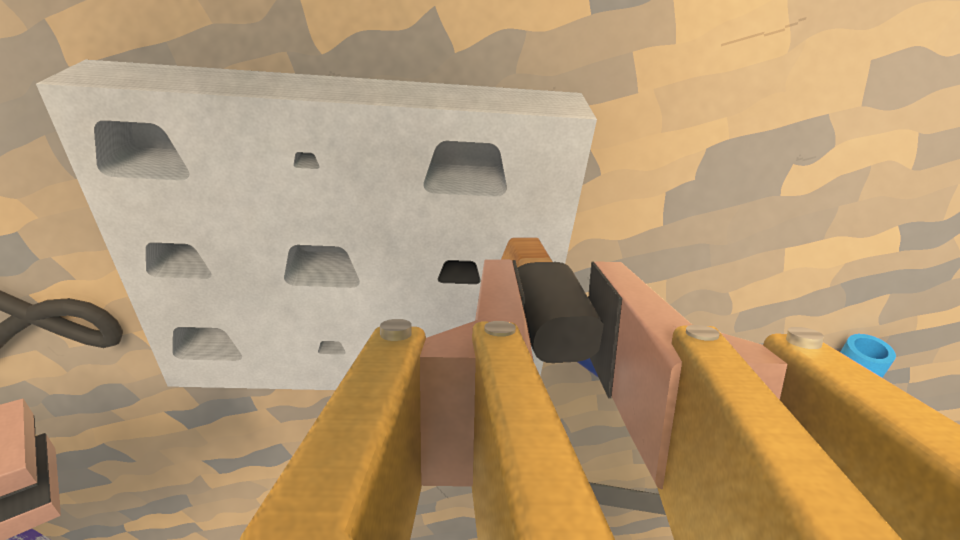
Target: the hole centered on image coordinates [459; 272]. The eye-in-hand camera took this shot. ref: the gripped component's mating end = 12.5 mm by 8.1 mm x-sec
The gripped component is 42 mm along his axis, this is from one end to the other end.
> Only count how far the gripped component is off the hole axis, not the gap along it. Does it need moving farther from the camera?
Yes.

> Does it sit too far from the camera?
No.
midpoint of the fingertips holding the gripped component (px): [550, 303]
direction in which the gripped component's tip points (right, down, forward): [-0.17, -0.49, 0.85]
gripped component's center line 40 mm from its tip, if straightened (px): [541, 354]
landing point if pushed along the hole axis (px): [518, 226]

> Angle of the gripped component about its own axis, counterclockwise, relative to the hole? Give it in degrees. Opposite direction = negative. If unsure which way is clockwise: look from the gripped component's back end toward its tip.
0
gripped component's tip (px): [522, 249]
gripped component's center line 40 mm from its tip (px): [567, 335]

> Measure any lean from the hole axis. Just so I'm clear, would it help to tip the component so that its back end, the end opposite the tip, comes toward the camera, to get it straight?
No

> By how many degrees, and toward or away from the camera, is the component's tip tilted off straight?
7 degrees, away from the camera.
